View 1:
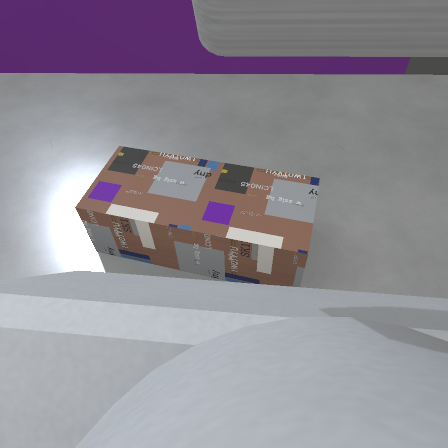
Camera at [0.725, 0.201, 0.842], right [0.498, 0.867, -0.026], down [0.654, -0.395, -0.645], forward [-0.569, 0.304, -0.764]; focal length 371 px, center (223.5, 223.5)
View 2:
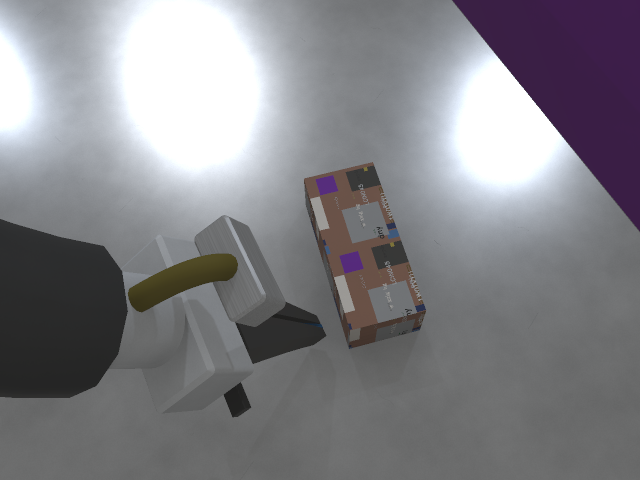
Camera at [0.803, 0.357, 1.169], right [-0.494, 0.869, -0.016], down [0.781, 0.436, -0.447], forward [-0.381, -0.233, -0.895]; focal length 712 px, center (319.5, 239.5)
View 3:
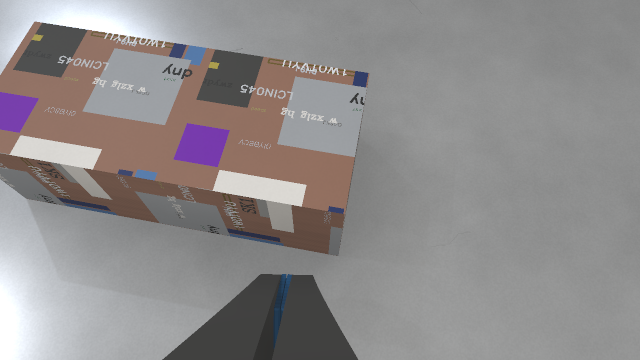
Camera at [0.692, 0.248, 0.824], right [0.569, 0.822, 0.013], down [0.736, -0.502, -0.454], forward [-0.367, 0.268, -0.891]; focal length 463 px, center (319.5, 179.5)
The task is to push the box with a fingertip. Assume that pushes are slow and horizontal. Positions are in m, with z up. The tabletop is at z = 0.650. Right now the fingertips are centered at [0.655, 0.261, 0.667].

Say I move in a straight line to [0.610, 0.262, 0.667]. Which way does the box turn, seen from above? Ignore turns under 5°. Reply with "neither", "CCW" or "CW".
CCW

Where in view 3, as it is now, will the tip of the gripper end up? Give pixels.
[221, 190]
